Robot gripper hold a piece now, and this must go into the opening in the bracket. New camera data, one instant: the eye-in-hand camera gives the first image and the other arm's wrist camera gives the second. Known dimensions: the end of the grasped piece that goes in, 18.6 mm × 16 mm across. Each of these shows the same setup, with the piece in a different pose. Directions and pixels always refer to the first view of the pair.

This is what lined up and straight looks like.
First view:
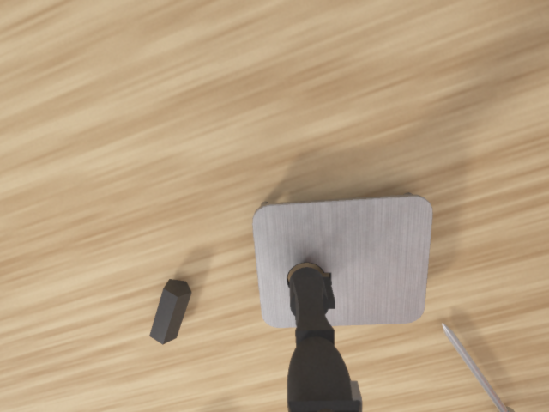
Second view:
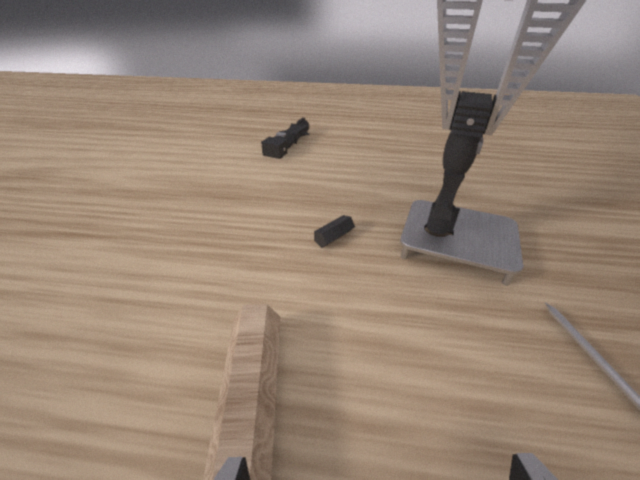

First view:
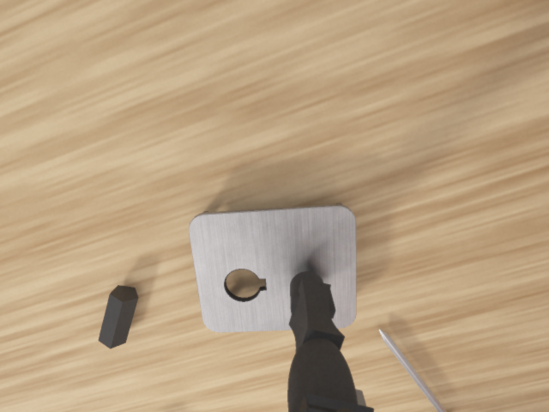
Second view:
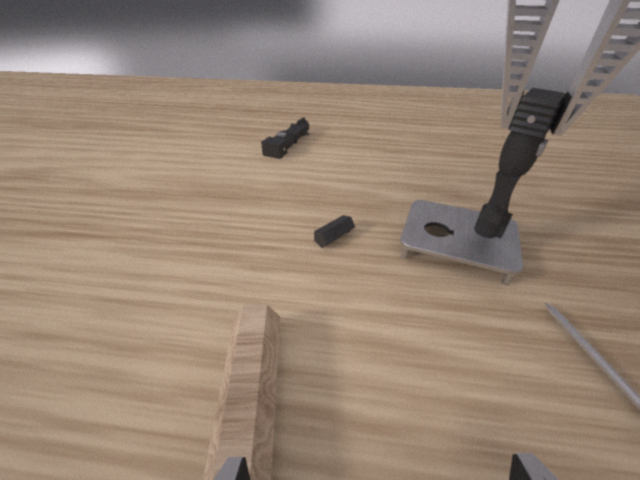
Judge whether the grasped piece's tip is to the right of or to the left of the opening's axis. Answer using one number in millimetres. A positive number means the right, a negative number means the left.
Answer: +31
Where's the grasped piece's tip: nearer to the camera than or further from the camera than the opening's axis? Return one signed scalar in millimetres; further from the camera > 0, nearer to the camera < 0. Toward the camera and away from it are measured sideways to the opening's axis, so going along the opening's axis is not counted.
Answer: -6
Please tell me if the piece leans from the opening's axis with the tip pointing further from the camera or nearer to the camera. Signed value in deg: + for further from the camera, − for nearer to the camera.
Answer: 0
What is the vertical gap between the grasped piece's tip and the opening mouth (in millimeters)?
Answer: 6 mm

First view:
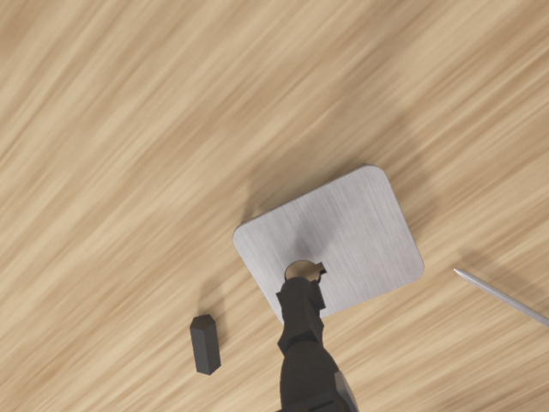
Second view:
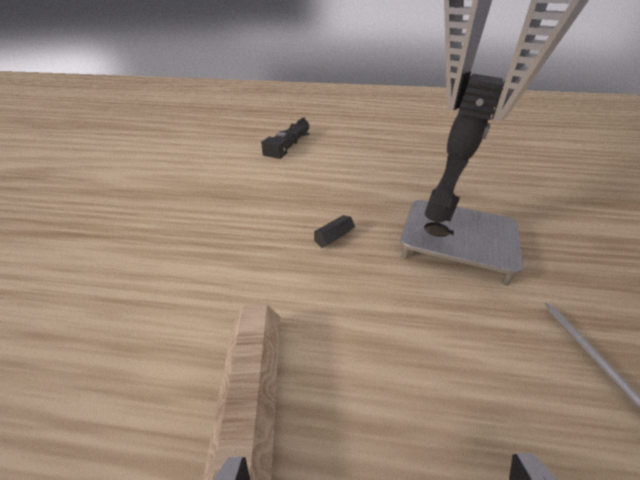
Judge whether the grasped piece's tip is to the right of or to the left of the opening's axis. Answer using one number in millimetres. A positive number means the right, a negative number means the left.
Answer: -3
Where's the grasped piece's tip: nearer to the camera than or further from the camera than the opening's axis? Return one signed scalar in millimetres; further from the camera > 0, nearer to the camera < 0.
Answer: +1
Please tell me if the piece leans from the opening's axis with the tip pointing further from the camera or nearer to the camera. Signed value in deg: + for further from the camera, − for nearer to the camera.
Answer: +4
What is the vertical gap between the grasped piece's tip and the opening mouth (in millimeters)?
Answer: 11 mm

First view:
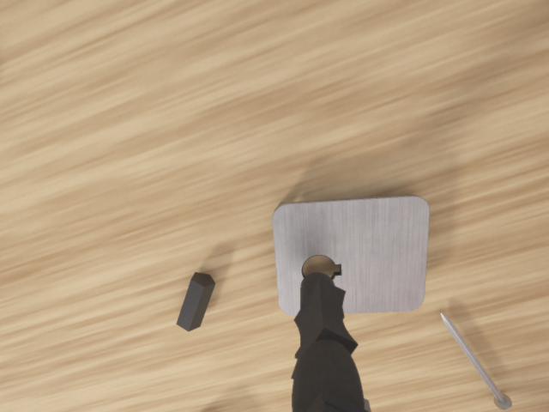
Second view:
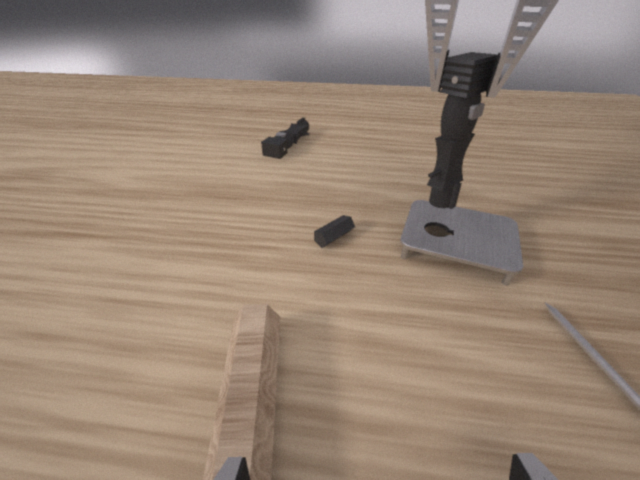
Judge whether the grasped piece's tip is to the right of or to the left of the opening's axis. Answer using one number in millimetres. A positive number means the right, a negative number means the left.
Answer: -2
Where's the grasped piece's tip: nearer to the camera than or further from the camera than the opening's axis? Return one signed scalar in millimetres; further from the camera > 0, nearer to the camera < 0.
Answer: -3
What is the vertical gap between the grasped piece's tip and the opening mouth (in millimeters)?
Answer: 21 mm

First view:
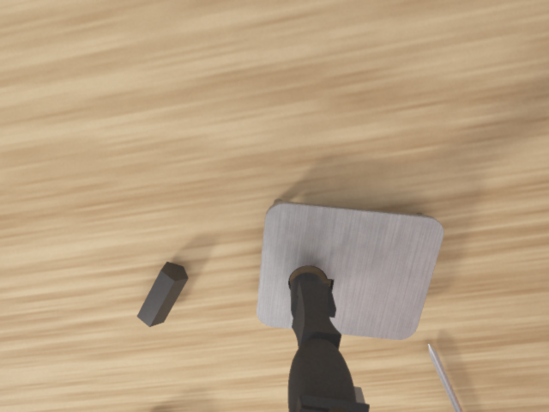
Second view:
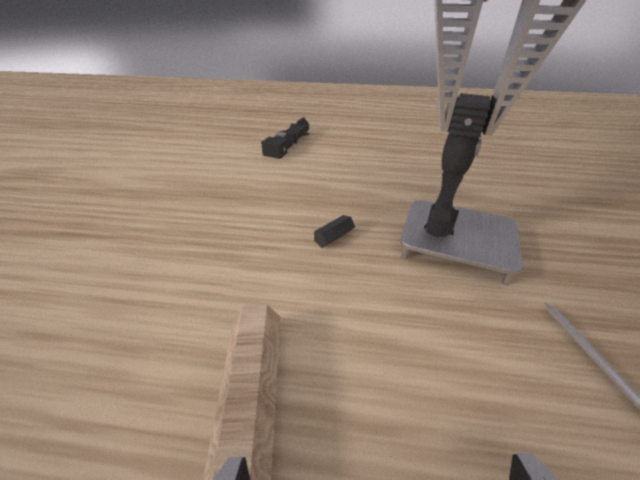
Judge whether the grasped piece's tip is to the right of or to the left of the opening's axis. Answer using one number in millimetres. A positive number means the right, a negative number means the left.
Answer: -1
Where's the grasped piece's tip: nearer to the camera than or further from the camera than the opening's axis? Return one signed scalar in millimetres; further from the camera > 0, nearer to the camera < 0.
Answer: +2
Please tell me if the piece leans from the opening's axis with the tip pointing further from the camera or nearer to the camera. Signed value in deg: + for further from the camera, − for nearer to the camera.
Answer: +2
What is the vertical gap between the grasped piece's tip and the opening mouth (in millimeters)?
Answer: 0 mm
